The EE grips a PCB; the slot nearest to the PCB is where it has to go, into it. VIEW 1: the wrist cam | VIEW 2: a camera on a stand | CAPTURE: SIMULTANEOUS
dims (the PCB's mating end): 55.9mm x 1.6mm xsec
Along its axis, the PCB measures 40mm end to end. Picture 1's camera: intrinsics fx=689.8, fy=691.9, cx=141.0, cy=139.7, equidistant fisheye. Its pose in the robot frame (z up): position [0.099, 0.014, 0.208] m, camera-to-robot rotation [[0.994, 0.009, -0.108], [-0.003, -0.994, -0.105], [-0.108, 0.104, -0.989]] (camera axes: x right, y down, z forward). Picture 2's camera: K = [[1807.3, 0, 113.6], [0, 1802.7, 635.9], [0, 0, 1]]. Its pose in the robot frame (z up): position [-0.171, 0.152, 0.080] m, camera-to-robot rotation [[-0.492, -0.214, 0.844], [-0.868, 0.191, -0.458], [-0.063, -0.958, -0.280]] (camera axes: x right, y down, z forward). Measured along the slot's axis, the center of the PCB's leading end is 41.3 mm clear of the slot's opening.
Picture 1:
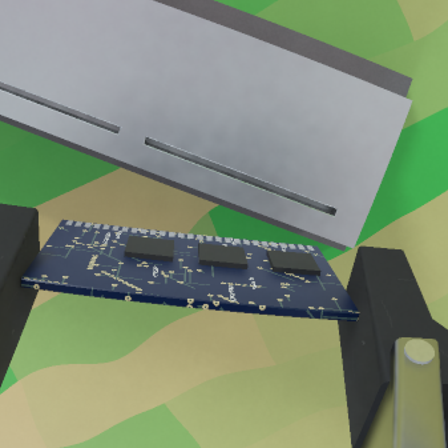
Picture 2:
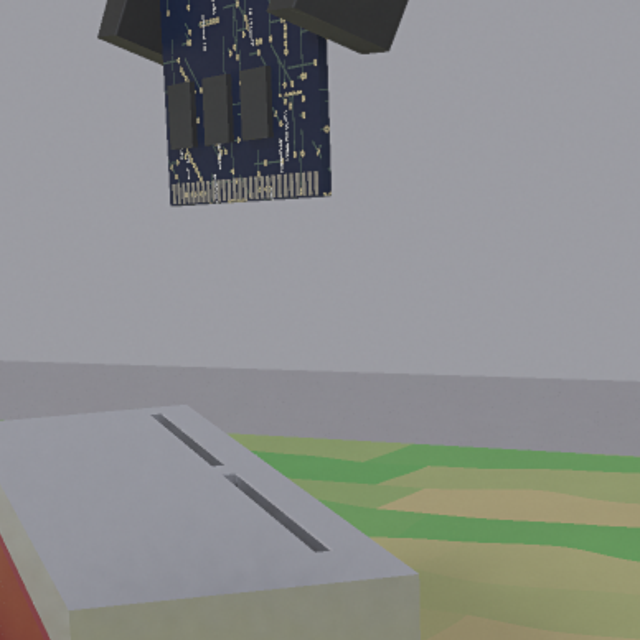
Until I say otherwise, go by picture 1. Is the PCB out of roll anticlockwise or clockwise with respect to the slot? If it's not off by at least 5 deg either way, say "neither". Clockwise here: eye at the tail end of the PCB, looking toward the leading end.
Anticlockwise
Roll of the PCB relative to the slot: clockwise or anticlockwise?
Anticlockwise
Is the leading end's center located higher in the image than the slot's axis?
No
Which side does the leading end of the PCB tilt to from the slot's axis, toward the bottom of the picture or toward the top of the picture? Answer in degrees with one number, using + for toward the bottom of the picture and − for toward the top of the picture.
-1.7
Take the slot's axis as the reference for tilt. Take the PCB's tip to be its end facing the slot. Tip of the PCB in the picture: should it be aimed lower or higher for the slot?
lower
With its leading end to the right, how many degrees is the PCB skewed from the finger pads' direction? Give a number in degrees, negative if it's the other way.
-2.7
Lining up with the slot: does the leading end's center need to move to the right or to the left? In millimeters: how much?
Right, 12.4 mm
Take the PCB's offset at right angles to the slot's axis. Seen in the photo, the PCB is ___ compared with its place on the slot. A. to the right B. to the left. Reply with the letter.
B
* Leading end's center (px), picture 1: (190,237)
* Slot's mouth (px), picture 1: (241,177)
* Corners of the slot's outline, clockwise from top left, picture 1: (147,137), (336,208), (333,216), (144,144)
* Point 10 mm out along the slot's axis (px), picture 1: (243,183)
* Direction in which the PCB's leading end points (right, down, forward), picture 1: [0.06, -0.13, 0.99]
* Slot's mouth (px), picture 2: (185,437)
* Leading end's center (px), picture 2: (244,202)
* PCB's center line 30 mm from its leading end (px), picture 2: (236,17)
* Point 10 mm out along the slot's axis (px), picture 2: (182,382)
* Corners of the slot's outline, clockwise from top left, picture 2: (151,415), (162,414), (225,464), (212,465)
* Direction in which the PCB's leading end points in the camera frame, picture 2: [0.06, 0.97, 0.23]
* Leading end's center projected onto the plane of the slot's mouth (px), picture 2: (254,441)
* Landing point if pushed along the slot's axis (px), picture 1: (196,200)
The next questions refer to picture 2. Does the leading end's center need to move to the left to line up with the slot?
Yes
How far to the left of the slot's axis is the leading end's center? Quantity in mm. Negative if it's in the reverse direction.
-12.3
